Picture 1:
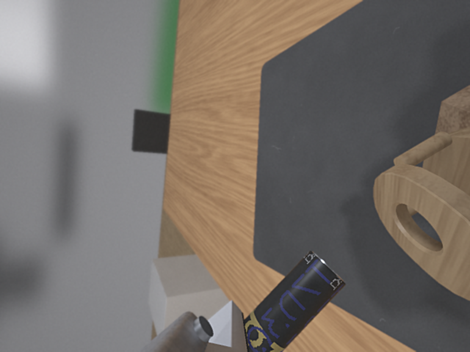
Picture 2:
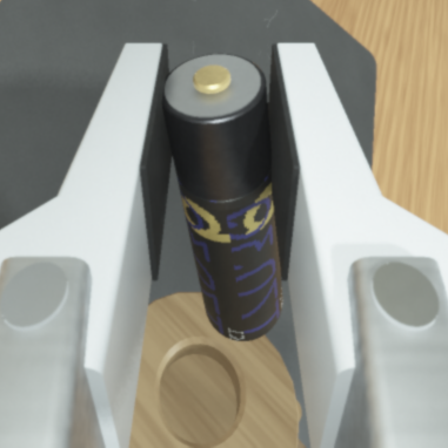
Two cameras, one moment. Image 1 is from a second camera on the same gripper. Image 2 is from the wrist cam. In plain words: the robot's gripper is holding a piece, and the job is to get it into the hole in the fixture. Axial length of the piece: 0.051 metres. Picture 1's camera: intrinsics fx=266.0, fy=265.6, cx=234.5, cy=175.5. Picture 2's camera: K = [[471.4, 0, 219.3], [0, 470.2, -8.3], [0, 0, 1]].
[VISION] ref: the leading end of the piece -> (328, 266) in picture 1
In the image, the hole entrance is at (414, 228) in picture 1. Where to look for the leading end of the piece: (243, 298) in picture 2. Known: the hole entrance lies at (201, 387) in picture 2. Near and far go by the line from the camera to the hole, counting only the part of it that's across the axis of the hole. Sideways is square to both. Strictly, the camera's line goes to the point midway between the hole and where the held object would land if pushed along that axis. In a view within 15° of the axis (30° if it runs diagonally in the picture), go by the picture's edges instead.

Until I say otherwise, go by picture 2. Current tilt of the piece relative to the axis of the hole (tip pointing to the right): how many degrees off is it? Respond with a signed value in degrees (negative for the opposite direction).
15
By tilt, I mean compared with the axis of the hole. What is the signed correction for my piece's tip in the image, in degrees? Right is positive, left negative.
-15°
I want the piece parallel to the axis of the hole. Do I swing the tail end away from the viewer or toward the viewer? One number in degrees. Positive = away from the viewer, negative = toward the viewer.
6
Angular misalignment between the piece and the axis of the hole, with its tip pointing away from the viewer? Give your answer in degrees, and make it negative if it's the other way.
6
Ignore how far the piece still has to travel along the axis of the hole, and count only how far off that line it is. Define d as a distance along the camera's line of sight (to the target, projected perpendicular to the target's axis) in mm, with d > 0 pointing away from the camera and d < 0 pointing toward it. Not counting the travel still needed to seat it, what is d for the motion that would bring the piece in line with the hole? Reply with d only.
-2.5
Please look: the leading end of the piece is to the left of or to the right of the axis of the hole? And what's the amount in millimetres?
2.5 mm right
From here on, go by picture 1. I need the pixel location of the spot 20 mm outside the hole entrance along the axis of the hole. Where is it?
(361, 260)
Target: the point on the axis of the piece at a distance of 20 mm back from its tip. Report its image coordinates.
(284, 311)
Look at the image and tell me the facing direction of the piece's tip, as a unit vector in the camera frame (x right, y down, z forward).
[0.69, -0.72, 0.01]
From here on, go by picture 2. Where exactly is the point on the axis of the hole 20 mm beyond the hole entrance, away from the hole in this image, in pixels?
(217, 335)
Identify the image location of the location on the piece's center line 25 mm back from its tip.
(230, 207)
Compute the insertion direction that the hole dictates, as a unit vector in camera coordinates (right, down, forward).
[-0.17, 0.88, 0.45]
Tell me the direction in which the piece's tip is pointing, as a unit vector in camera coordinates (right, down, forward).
[0.11, 0.88, 0.46]
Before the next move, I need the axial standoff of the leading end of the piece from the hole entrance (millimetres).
29.7
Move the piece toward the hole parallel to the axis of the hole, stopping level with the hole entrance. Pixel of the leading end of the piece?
(216, 380)
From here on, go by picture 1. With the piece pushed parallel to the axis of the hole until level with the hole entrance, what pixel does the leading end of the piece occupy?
(406, 219)
